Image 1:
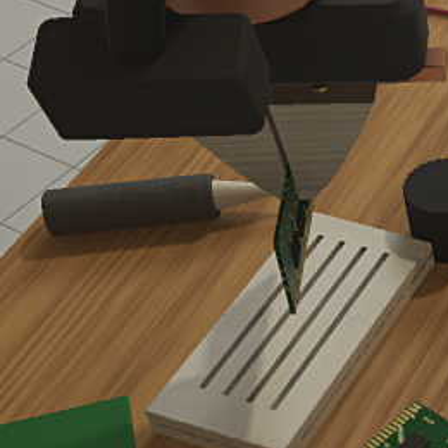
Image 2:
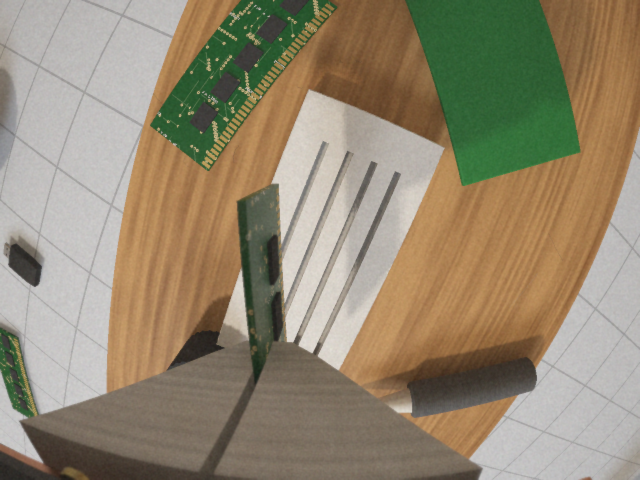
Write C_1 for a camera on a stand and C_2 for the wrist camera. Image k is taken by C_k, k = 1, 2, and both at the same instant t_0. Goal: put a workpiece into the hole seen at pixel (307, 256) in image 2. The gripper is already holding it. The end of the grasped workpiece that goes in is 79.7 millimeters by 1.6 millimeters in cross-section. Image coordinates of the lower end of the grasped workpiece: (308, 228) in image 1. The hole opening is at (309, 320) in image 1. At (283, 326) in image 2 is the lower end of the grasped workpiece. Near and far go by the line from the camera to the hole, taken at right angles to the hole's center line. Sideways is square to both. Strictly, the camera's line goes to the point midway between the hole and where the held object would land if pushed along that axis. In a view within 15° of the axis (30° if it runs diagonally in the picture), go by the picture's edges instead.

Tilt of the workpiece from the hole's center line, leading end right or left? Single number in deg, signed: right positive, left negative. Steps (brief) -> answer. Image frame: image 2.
Leading end at (283, 326)
10 mm back along its center line: (277, 344)
If it were straight, that would be at (278, 345)
The difference has a component of 1.1 px left
At about 3.9 px/mm, that's 1.1 / 3.9 = 0.3 mm
Its tail end leans asin(0.3 / 10) = 2° that way, so its leading end points right
Final answer: 2
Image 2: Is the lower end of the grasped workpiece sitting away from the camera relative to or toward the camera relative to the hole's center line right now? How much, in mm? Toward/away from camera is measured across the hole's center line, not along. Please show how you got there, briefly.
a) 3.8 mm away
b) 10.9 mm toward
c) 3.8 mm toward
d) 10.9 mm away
Image 2: leading end at (283, 326), hole at (307, 256)
Image 1: leading end at (308, 228), hole at (309, 320)
Let g be the gap along the axis, d the offset away from image 2's camera, and s the offset to the right in image 2
s ≈ -2.0 mm
In image 2 it looks 20.8 mm out along the axis: 0.31 g + 0.95 d + 0.02 s = 20.8
In image 1 it looks 30.1 mm out along the axis: 0.72 g + 0.59 d + 0.37 s = 30.1
Solving: g = 33.9 mm, d = 10.9 mm
Final answer: d
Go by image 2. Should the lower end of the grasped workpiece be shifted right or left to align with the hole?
Right
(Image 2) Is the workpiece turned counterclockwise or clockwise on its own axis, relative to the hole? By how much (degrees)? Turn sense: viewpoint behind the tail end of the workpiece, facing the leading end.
23° counterclockwise
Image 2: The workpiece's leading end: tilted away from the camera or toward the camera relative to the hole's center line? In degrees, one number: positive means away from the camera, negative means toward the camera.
0
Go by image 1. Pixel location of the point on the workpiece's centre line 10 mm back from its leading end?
(303, 206)
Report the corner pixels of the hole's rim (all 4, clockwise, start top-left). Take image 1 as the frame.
(360, 247), (366, 249), (253, 401), (246, 399)
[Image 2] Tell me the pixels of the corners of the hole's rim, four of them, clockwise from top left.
(346, 153), (352, 156), (275, 343), (269, 341)
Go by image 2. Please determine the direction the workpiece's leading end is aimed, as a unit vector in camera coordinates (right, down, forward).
[0.05, -0.23, 0.97]
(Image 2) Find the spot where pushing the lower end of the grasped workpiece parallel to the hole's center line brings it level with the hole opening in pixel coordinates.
(295, 281)
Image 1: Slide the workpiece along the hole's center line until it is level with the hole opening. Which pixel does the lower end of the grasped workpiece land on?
(326, 300)
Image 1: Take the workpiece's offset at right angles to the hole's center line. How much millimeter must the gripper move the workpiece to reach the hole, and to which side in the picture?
7.3 mm to the left
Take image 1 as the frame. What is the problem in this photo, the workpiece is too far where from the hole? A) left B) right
B
